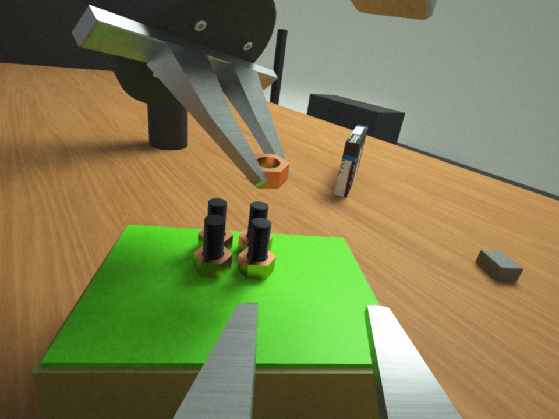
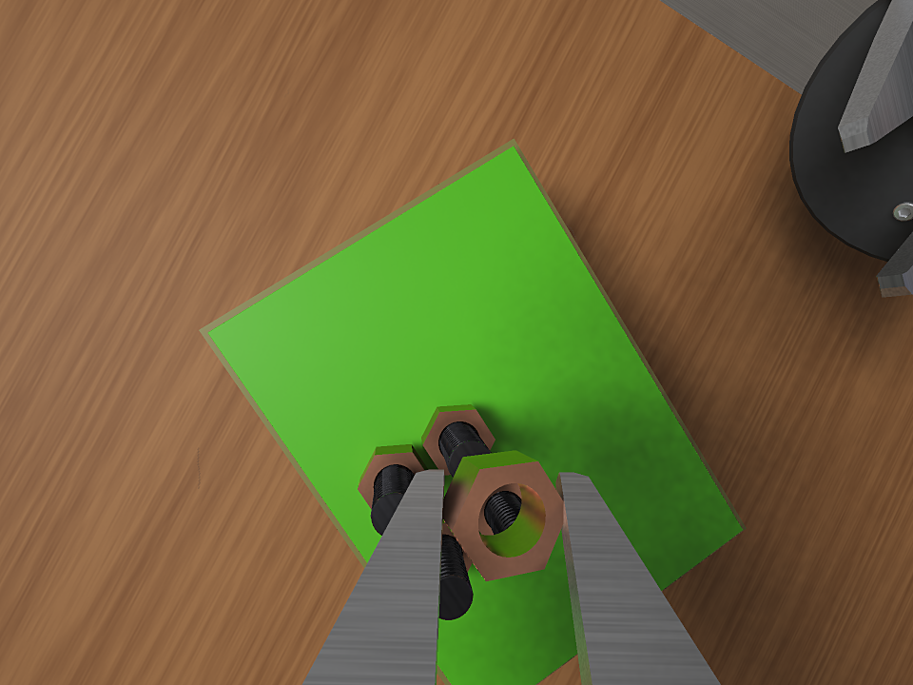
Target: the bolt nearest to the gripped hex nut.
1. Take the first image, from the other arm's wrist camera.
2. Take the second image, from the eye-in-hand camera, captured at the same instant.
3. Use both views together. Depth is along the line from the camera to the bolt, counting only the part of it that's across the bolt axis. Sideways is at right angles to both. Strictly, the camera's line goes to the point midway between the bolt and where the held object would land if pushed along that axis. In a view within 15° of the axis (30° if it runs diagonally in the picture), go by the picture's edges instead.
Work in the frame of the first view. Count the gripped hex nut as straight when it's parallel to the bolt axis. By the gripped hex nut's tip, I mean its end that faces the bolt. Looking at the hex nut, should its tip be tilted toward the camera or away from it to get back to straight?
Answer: toward
